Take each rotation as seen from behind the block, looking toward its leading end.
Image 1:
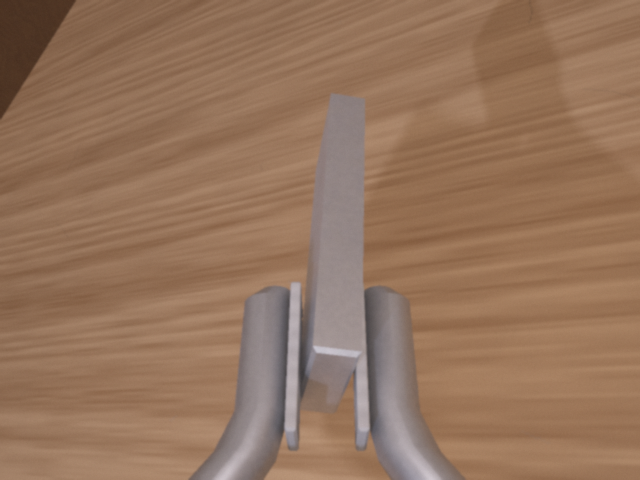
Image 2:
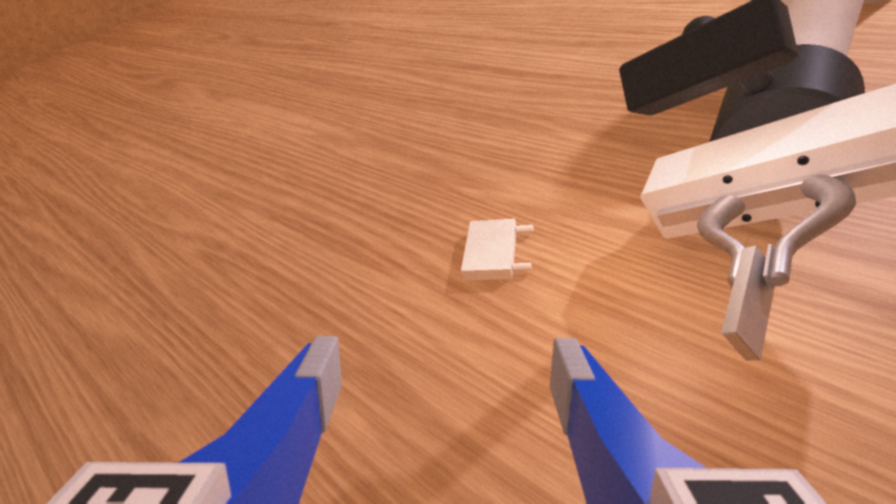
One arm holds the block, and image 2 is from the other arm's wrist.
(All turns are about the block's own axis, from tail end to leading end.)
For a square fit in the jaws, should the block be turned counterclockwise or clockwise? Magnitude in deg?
counterclockwise, 9.0°
